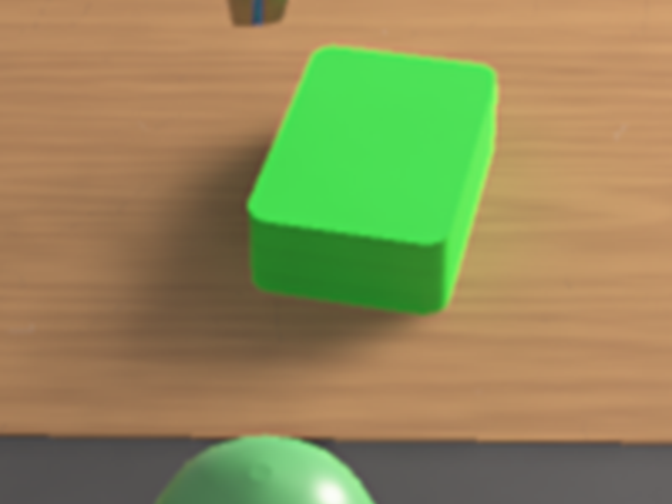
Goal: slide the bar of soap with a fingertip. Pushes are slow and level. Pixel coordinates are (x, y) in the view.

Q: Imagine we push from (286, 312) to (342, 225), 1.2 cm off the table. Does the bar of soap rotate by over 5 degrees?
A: No
